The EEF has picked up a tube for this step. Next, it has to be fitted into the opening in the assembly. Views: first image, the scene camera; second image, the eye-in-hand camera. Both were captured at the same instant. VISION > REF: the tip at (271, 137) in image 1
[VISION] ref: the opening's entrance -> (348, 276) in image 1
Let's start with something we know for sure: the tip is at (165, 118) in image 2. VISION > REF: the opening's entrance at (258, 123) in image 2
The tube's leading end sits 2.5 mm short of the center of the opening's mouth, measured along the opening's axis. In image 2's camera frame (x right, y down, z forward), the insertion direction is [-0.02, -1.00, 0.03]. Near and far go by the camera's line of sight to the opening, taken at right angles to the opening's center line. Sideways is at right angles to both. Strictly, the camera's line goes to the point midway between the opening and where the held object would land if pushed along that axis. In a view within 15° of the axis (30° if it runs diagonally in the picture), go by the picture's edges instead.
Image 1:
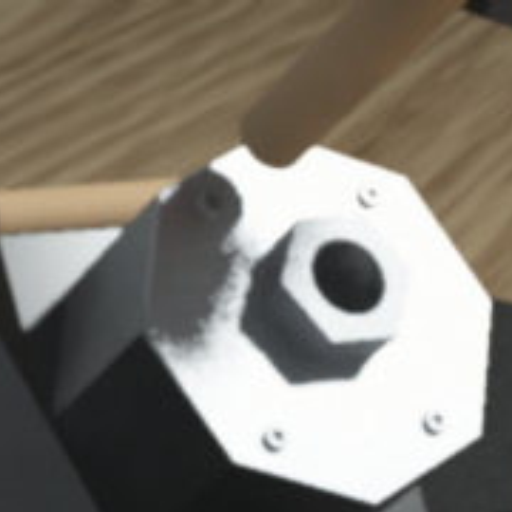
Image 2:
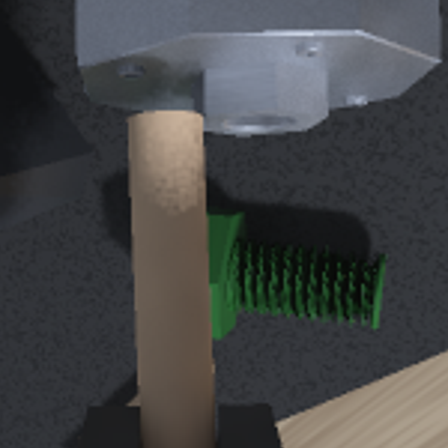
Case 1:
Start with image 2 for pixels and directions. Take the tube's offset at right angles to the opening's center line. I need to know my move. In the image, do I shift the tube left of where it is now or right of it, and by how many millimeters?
Right of it, 15.1 mm
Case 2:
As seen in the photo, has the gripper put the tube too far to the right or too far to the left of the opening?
It has put it too far to the left.
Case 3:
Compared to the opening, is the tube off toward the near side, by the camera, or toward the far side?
Toward the near side, 19.5 mm.
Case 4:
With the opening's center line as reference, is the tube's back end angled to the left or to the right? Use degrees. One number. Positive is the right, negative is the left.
1
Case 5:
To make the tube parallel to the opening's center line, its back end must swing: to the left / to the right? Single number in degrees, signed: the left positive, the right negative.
1
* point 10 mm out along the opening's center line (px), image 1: (377, 250)
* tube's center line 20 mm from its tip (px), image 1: (330, 80)
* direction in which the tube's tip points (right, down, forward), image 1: [-0.49, 0.29, 0.82]
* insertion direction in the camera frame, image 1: [-0.48, 0.29, 0.83]
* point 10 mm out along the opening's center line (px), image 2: (260, 180)
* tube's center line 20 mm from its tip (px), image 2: (170, 249)
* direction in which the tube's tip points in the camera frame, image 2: [-0.04, -1.00, 0.03]
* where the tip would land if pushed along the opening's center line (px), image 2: (164, 102)
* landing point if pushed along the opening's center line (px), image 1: (265, 144)
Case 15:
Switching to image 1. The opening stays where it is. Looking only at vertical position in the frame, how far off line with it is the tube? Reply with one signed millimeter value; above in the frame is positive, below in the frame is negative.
+23.9 mm
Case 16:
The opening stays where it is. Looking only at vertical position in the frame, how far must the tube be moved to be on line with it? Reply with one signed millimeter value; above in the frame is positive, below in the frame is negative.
-23.9 mm
